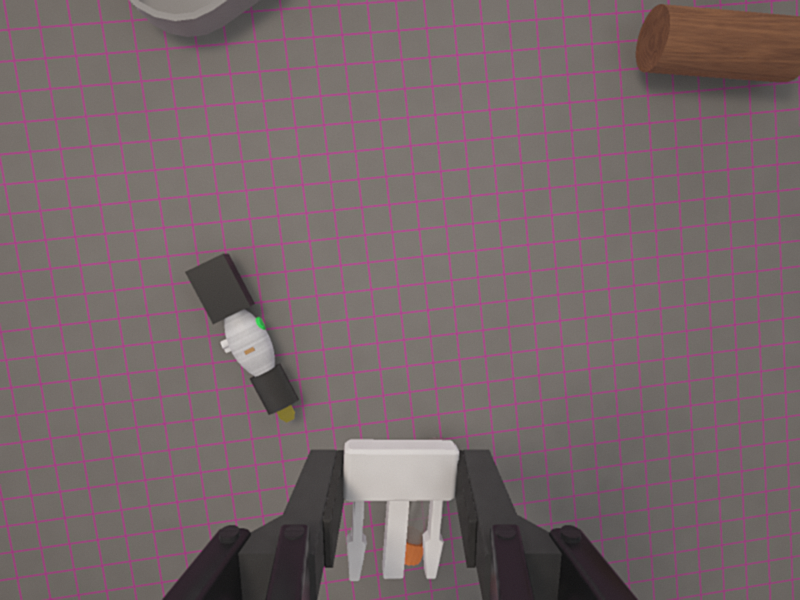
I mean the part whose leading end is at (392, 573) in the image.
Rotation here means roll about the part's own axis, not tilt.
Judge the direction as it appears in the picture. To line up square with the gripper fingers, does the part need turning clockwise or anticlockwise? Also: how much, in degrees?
7° clockwise

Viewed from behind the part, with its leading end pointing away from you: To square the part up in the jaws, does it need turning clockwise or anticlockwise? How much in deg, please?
7° clockwise

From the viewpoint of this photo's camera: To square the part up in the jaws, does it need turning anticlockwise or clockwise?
clockwise

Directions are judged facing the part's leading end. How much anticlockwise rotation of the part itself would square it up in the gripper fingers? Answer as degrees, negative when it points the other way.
7
